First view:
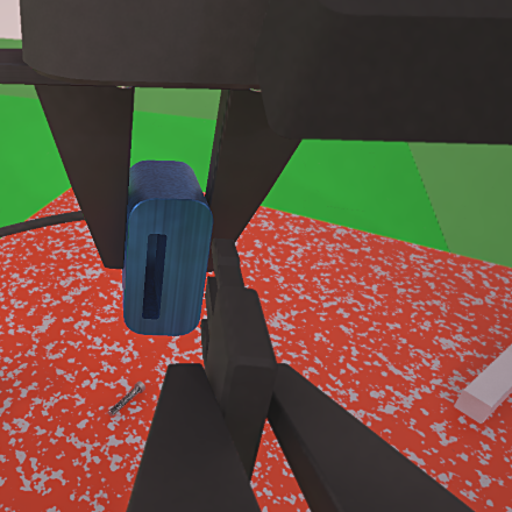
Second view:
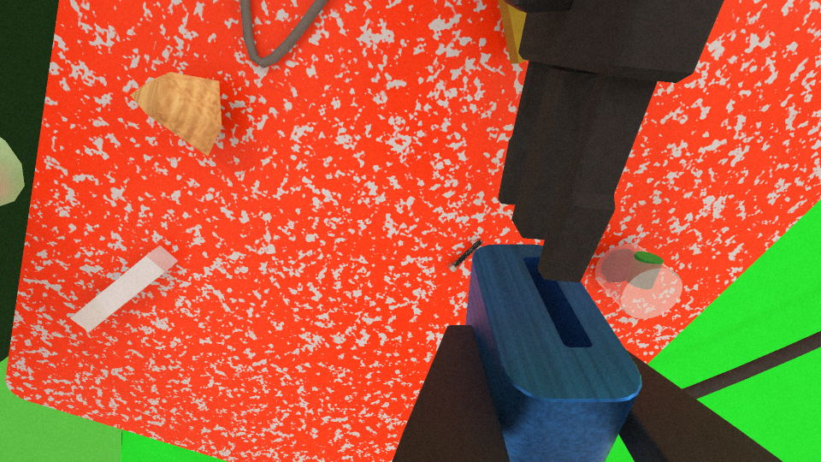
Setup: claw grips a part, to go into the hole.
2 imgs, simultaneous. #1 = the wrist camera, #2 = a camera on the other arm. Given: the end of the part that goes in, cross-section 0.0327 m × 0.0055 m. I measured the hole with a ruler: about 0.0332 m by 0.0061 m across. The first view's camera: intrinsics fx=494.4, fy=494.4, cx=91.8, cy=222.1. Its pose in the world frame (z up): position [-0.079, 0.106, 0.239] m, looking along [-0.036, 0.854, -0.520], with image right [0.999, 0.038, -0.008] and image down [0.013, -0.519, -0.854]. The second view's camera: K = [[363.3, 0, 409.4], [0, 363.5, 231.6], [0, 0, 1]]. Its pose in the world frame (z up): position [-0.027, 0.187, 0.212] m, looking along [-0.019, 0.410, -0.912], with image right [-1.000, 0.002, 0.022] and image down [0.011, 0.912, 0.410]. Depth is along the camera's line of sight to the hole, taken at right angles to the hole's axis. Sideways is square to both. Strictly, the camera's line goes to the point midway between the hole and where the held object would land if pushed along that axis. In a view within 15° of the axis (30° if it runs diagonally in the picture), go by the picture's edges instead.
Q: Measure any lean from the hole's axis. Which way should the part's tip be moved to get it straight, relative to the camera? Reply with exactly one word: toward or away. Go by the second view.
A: away
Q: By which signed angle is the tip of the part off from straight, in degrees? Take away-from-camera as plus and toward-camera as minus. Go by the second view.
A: -4°
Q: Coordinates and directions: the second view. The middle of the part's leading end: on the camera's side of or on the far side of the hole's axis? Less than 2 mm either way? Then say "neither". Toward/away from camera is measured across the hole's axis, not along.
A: Camera's side
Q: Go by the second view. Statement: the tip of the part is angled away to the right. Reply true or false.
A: false
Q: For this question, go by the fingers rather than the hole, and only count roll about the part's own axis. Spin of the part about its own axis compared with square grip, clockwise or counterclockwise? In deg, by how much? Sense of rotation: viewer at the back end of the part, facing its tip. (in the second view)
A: 0°
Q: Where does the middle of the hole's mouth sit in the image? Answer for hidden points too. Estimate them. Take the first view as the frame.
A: (153, 278)
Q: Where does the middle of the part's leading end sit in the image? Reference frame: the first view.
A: (216, 285)
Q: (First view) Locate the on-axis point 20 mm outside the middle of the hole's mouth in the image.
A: (158, 314)
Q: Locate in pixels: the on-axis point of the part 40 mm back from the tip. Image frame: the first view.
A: (233, 398)
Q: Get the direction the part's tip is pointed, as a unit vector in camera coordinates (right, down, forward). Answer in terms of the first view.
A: [0.13, -0.46, 0.88]
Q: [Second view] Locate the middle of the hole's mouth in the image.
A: (552, 294)
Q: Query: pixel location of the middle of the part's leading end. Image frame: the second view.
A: (531, 231)
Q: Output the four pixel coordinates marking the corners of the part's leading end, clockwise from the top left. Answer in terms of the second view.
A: (497, 197), (522, 199), (582, 282), (543, 279)
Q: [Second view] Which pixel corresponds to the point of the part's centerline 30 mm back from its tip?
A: (586, 37)
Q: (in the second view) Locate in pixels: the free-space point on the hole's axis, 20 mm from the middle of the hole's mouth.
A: (570, 223)
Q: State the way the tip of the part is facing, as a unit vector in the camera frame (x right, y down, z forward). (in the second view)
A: [-0.09, 0.88, 0.47]
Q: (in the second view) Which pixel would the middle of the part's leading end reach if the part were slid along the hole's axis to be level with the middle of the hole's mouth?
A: (510, 340)
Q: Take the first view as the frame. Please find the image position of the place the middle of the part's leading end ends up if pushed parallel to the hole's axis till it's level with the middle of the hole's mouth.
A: (200, 240)
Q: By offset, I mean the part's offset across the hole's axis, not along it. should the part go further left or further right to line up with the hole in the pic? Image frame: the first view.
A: further left
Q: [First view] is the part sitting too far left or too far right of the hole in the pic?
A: too far right
